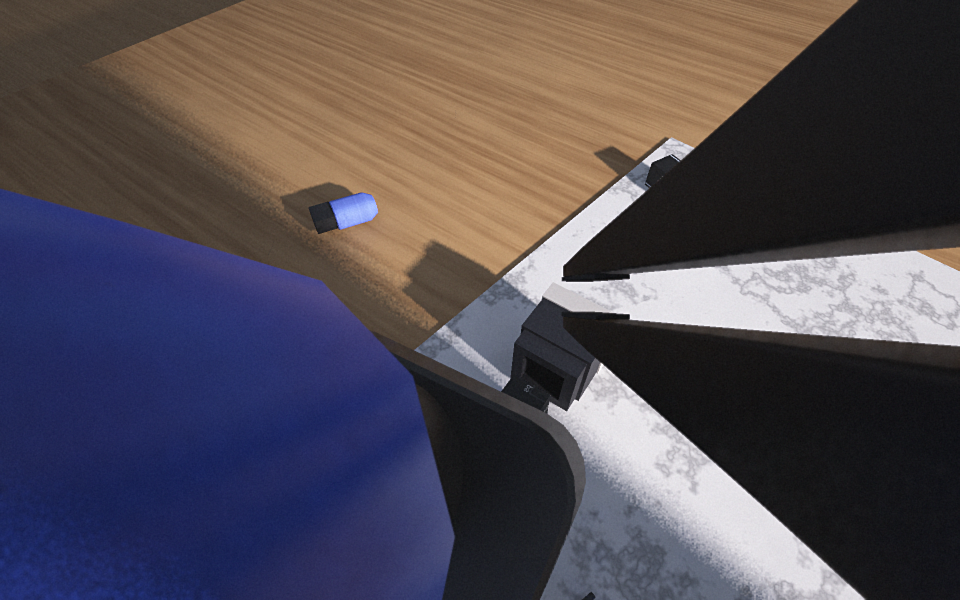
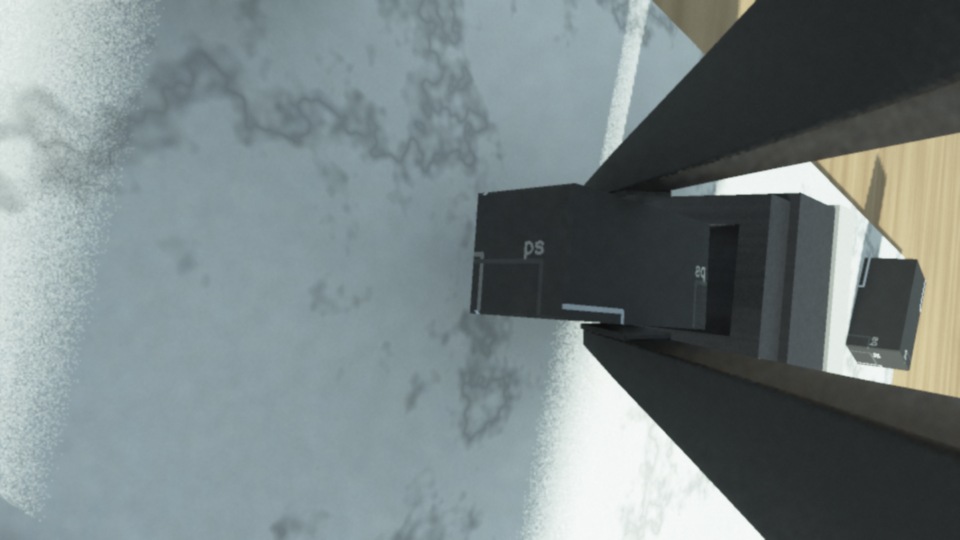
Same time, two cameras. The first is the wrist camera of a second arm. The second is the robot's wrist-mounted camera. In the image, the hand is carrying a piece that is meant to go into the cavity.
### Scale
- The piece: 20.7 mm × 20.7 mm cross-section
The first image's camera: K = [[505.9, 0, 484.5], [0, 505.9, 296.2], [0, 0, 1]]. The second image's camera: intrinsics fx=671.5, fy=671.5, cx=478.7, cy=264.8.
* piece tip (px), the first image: (531, 394)
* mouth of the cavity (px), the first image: (541, 378)
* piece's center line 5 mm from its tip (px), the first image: (526, 401)
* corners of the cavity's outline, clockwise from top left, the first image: (523, 355), (564, 378), (558, 400), (520, 377)
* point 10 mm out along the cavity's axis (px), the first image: (531, 392)
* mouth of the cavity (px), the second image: (682, 276)
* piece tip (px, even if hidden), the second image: (661, 275)
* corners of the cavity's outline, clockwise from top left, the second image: (640, 223), (739, 223), (729, 336), (631, 324)
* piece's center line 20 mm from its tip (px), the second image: (606, 266)
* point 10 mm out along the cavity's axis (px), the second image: (659, 272)
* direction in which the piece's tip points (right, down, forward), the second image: [0.70, 0.10, 0.70]
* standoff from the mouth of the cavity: 0.0115 m
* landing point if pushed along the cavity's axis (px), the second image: (688, 280)
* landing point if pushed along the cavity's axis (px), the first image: (542, 377)

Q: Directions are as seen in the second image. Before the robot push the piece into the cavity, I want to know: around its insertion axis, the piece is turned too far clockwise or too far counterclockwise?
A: Too far counterclockwise

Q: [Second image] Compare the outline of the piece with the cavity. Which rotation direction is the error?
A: Counterclockwise

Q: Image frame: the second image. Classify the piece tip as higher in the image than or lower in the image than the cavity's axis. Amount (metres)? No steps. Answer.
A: 0.0006 m lower

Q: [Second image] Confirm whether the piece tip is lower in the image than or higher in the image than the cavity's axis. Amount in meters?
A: 0.0006 m lower

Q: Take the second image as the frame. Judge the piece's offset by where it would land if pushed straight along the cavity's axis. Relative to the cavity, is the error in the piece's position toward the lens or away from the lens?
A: Toward the lens

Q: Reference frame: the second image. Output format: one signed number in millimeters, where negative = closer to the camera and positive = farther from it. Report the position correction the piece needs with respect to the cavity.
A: 1.4

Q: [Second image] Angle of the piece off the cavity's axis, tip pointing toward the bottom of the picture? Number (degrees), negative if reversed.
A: 0

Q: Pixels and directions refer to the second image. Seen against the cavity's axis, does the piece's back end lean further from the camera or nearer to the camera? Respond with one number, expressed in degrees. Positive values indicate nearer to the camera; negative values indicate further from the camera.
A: 0

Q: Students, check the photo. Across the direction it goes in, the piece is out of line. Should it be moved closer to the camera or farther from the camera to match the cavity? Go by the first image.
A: Farther

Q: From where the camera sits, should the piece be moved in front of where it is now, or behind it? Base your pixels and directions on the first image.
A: behind
